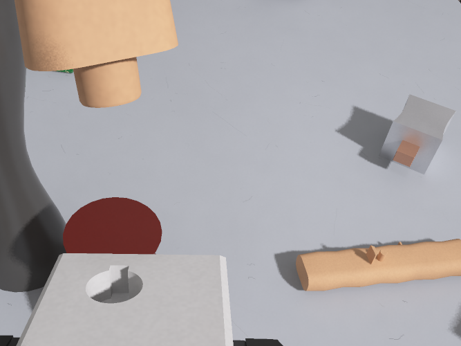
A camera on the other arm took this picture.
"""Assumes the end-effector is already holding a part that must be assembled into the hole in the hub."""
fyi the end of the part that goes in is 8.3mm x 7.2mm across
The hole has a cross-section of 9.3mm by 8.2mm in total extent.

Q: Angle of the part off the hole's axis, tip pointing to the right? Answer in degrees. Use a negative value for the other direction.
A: 6

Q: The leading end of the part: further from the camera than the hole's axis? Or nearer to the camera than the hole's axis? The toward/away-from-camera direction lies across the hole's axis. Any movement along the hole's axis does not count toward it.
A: Nearer

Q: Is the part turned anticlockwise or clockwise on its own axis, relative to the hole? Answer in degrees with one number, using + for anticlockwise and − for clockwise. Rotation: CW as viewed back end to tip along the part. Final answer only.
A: 28

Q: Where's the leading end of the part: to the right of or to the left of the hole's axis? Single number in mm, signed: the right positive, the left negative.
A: 1.2

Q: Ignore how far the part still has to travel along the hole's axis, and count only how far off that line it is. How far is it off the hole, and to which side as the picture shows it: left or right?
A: 1.2 mm to the right

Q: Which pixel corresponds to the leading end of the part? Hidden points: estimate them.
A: (111, 98)

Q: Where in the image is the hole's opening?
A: (114, 285)

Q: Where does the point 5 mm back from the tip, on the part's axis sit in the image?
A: (103, 55)

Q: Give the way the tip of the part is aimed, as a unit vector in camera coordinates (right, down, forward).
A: [0.09, 0.89, 0.45]

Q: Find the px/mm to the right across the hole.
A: 7.1

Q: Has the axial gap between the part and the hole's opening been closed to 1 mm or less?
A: No

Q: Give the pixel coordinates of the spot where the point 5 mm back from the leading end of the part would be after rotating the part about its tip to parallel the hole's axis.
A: (108, 54)

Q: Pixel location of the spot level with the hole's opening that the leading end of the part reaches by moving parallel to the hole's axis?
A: (123, 295)
